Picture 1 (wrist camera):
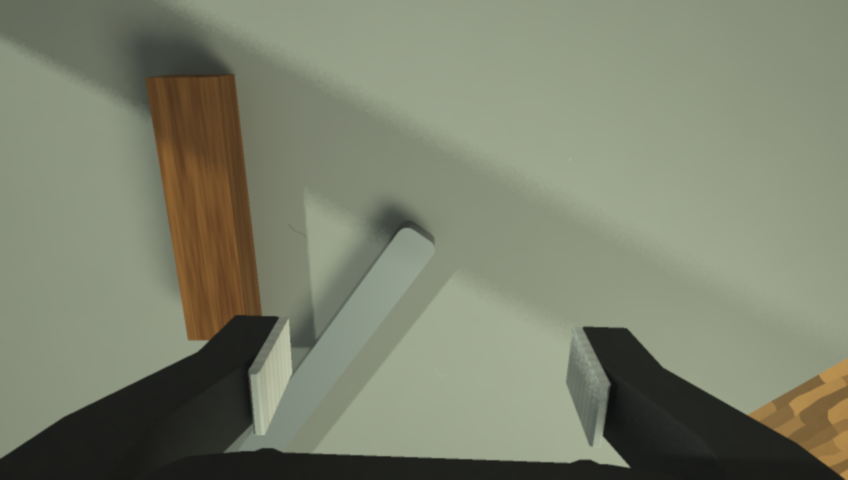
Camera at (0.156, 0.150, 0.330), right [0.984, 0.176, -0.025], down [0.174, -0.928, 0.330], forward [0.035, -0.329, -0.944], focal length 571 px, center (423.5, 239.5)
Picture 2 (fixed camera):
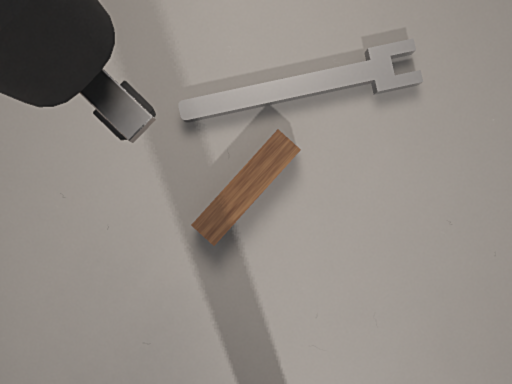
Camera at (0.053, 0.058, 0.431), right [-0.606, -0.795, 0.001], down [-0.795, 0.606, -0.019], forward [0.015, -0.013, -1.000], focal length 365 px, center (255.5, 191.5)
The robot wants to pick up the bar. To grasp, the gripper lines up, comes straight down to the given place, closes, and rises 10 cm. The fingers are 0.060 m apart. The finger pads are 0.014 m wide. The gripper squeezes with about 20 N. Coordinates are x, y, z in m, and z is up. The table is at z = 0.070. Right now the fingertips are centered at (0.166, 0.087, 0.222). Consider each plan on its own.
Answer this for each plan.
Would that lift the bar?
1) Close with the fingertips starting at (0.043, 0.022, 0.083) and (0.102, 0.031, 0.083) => Yes
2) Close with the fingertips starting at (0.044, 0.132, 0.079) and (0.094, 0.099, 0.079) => No
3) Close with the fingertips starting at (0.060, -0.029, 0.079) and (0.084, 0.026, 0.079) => No
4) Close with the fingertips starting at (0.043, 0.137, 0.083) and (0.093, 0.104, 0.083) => No
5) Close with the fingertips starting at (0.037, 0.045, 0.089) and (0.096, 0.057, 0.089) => Yes
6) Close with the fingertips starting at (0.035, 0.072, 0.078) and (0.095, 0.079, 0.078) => Yes
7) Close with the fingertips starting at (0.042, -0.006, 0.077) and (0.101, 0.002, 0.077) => Yes
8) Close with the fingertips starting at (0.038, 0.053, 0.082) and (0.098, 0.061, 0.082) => Yes
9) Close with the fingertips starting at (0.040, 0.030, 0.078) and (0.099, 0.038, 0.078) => Yes
